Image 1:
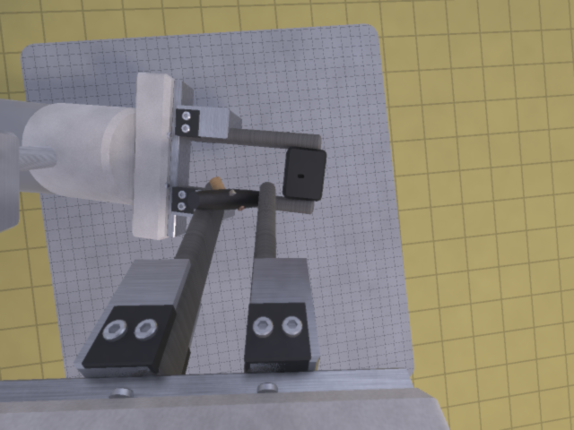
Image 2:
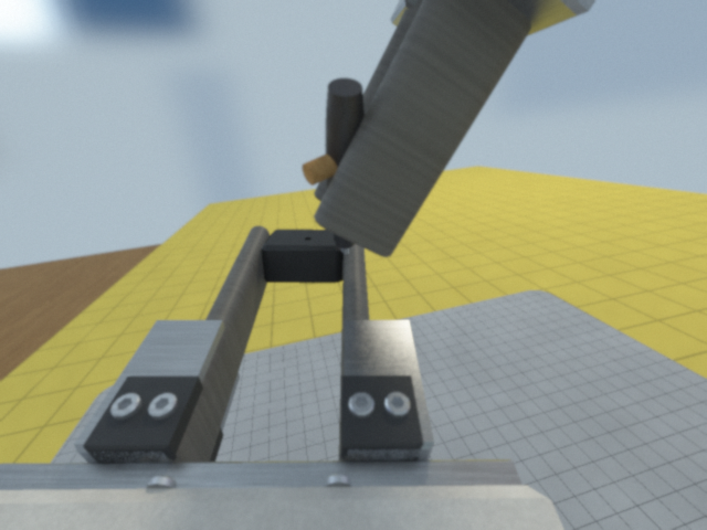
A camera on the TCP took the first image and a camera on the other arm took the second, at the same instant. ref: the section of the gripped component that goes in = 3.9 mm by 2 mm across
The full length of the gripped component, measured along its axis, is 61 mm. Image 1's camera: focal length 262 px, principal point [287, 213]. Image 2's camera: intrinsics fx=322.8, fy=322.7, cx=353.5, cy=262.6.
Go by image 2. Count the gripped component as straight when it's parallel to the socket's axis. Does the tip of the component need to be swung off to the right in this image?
No.
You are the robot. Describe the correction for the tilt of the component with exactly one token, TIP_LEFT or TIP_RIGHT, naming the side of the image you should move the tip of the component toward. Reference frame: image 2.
TIP_LEFT
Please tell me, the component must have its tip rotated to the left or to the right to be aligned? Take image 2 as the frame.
To the left.
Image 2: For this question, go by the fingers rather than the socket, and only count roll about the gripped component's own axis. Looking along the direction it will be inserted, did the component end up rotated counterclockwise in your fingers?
Yes
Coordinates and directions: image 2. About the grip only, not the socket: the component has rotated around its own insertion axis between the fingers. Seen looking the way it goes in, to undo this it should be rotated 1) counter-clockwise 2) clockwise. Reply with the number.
2
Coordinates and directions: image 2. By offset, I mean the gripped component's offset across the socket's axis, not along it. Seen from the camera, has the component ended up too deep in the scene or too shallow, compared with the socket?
Too shallow
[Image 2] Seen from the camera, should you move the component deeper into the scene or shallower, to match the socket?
Deeper
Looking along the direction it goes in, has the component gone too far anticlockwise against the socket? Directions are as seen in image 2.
Yes
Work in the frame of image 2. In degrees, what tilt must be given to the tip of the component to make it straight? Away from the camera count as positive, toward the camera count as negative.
-34°
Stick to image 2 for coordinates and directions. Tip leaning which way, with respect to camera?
Away from the camera.
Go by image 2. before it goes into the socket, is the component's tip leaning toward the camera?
no
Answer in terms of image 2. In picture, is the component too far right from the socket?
Yes
